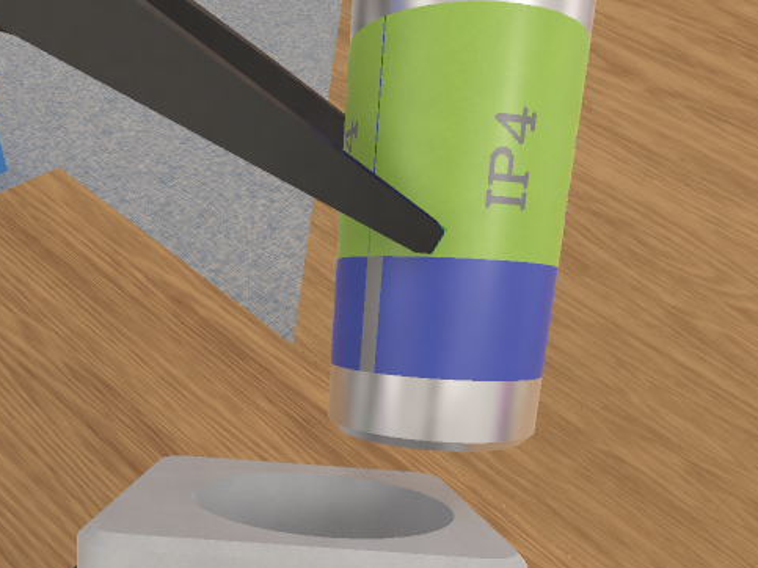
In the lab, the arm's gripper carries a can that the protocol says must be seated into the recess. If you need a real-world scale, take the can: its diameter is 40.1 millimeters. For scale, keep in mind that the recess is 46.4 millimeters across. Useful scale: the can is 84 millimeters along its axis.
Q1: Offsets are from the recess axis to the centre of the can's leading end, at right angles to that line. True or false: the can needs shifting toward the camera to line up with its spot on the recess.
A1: True

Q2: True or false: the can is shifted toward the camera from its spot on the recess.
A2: False

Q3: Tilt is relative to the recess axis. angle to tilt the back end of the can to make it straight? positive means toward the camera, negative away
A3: -4°

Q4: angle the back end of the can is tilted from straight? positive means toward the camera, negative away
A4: +4°

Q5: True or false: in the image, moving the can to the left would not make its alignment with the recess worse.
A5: True

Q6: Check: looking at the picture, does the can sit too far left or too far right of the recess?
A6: Too far right

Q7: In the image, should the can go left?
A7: Yes
